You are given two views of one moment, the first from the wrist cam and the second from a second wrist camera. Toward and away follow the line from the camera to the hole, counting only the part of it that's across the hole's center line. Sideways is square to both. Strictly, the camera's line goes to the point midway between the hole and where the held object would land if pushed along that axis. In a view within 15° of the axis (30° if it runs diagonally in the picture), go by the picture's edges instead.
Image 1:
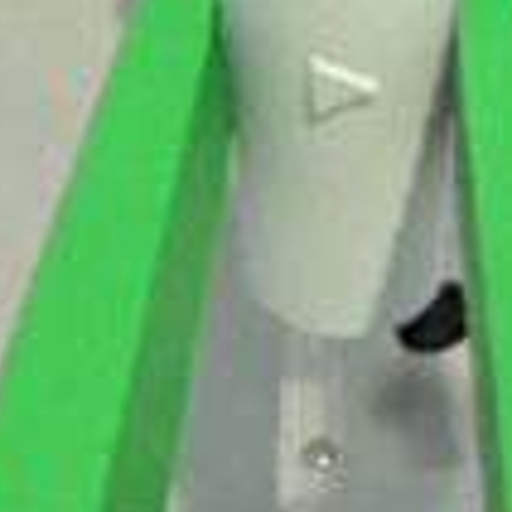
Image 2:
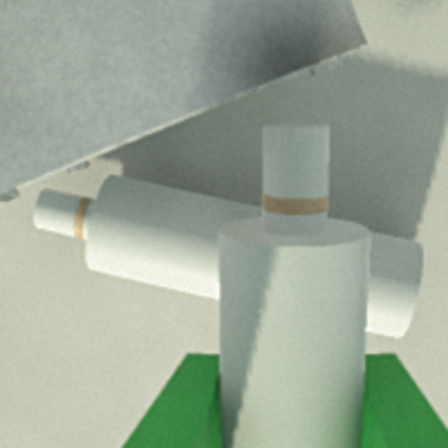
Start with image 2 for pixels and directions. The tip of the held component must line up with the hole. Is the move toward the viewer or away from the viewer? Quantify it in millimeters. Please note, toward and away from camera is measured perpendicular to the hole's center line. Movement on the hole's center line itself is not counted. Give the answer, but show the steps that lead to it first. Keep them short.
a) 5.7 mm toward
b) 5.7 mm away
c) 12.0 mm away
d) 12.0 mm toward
Image 2: tip at [296, 125], hole at [227, 100]
Image 1: tip at [349, 335], hole at [436, 317]
Let g be the gap along the axis, d the offset away from image 2's camera, and s the offset to the right in image 2
s ≈ 8.4 mm
In image 2 it looks 7.0 mm out along the axis: 1.0 g + 0.01 d = 7.0
In image 1 it looks 3.9 mm out along the axis: 0.66 g + 0.66 d + 0.36 s = 3.9
Solving: g = 7.1 mm, d = -5.7 mm
Final answer: b

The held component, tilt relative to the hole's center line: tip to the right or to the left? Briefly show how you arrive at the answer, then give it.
Tip at [296, 125]
50 mm back along its center line: [291, 435]
If it were straight, that would be at [407, 414]
The difference has a component of 115.6 px to the left
At about 6.14 px/mm, that's 115.6 / 6.14 = 18.8 mm
Its rear end leans asin(18.8 / 50) = 22° that way, so its tip points to the right
Final answer: Right
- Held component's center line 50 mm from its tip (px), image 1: [340, 40]
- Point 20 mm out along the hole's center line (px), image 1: [375, 223]
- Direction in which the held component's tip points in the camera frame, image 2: [0.02, -0.99, -0.16]
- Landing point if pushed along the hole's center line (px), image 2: [278, 80]
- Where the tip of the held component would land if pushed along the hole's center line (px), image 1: [371, 365]
